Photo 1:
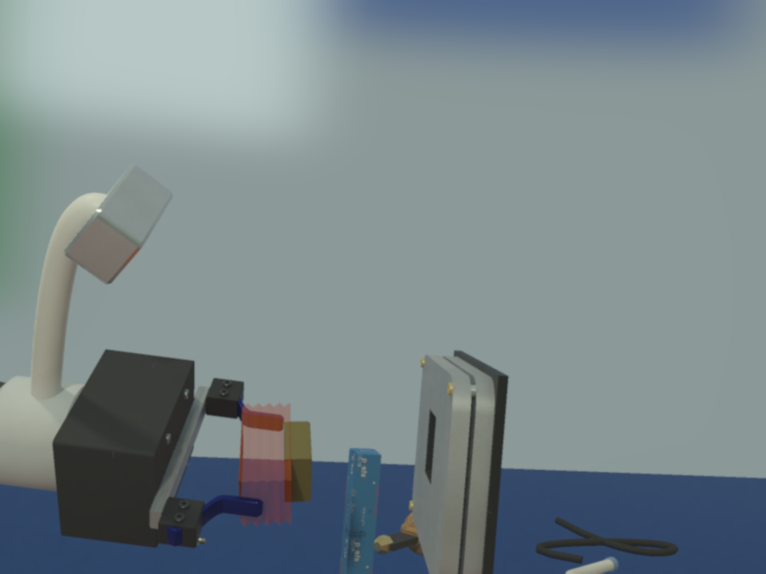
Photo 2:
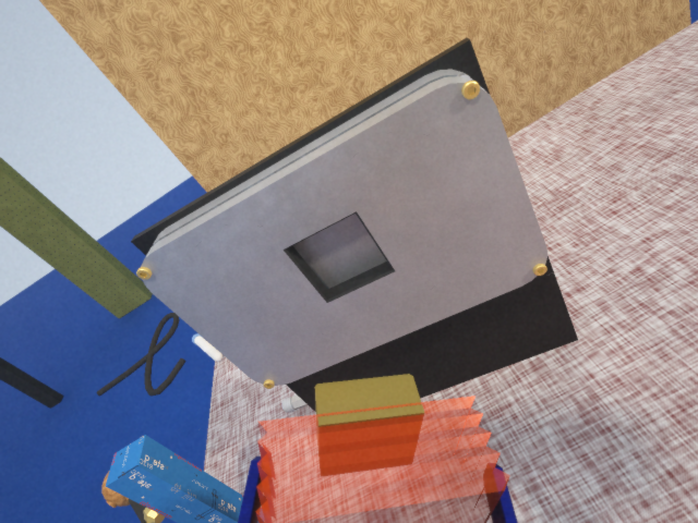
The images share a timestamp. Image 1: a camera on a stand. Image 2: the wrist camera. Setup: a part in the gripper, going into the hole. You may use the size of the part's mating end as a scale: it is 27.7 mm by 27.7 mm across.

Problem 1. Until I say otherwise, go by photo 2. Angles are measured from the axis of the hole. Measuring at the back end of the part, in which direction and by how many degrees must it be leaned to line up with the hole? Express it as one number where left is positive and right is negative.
+6°
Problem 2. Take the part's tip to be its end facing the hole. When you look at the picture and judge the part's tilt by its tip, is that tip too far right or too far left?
The tip is too far left.
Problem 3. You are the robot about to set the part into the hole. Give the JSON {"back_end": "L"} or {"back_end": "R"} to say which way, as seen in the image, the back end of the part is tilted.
{"back_end": "R"}
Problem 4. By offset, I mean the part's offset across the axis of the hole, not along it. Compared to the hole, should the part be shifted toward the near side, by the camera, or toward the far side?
Toward the near side, 11.4 mm.
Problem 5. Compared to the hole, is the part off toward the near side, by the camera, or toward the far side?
Toward the far side, 11.4 mm.
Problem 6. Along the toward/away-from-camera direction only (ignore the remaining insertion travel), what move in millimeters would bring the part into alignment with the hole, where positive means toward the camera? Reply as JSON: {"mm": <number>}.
{"mm": 11.4}
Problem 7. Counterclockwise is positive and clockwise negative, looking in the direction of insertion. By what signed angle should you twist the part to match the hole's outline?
+31°
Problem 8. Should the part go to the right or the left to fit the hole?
It should go to the left.
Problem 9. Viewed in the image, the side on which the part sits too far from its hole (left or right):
Right
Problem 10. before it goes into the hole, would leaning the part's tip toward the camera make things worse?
yes
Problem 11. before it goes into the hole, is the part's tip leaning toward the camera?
yes
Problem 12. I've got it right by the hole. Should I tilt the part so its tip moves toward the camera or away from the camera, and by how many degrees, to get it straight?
Tip away from the camera, 2°
